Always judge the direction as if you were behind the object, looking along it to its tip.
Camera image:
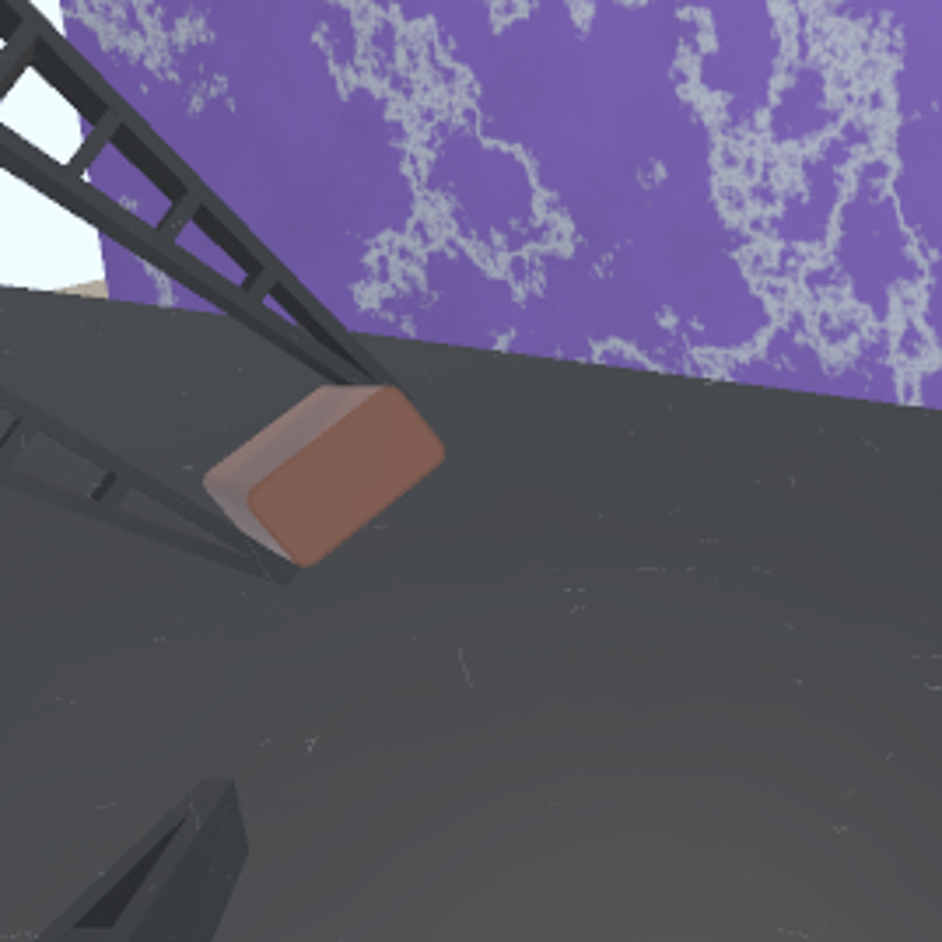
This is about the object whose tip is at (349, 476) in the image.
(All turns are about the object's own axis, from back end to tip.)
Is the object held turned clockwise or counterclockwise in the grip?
counterclockwise

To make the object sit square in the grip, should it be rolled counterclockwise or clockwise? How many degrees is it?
clockwise, 18°
